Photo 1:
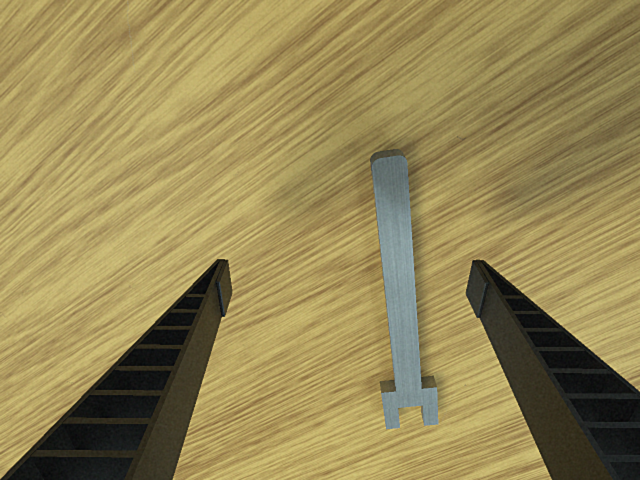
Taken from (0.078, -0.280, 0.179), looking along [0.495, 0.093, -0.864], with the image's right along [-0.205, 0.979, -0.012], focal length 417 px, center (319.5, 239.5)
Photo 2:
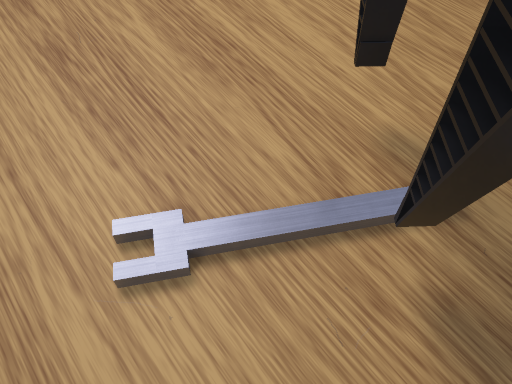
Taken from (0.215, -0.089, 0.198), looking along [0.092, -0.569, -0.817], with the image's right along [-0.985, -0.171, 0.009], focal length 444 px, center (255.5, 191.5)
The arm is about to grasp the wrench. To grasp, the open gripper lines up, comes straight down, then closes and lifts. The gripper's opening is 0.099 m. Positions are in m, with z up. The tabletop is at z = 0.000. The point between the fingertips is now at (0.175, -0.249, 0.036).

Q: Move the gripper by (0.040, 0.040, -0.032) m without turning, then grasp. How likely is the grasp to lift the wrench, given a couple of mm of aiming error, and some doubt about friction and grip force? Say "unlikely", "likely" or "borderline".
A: likely

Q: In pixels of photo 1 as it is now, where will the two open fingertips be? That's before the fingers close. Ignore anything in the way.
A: (309, 313) and (493, 314)

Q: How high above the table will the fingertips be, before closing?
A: 0.004 m
